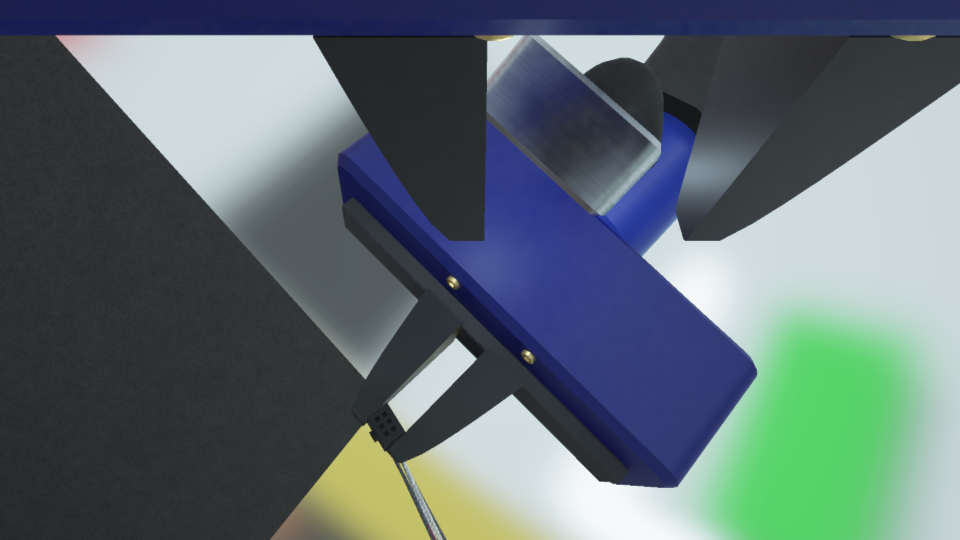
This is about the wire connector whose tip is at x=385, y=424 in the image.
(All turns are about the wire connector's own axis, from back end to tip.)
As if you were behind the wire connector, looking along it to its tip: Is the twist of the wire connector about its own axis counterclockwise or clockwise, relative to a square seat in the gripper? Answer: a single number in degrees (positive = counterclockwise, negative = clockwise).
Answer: +11
